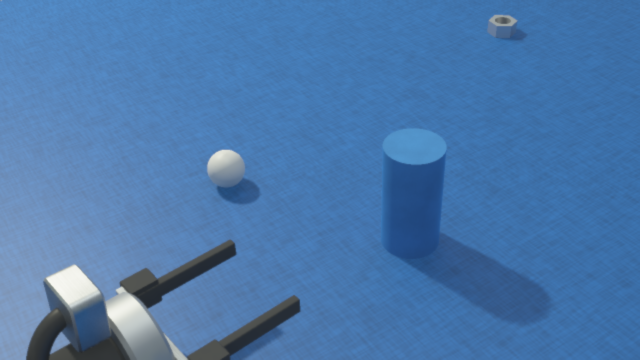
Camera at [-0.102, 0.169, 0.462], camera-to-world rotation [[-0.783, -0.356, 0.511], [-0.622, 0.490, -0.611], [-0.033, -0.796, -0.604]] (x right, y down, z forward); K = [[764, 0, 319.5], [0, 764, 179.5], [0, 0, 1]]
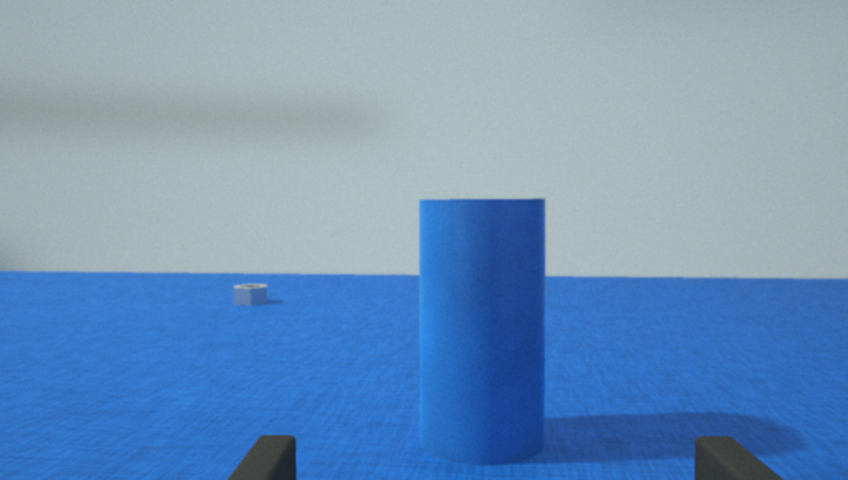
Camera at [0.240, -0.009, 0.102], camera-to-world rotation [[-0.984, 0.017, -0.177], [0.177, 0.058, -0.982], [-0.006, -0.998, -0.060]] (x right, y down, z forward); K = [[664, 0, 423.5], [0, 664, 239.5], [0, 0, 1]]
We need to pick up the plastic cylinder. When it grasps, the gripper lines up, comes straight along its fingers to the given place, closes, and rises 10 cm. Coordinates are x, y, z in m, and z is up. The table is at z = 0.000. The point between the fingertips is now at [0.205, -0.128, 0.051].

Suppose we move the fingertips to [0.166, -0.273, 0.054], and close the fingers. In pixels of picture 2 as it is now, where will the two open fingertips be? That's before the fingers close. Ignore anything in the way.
[396, 315] and [578, 315]

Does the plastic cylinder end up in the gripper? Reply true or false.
true

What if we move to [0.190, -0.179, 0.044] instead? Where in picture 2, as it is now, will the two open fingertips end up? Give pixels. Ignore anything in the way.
[358, 414] and [636, 415]

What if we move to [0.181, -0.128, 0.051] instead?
[421, 458] and [806, 459]

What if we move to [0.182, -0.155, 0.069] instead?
[397, 340] and [719, 340]
